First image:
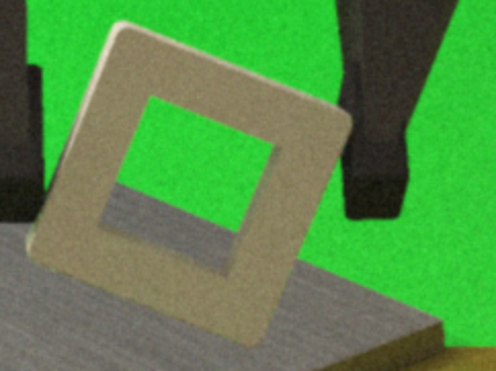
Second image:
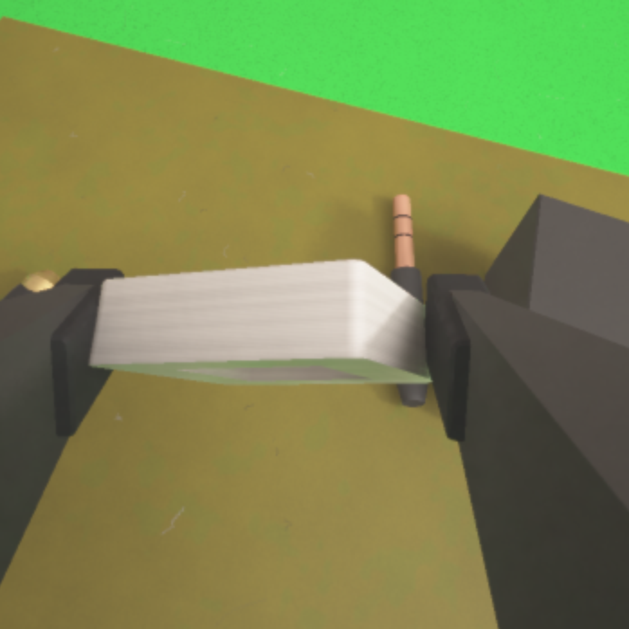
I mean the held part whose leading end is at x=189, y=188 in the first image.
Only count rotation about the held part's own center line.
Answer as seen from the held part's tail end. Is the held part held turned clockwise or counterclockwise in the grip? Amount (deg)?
Counterclockwise, 22°
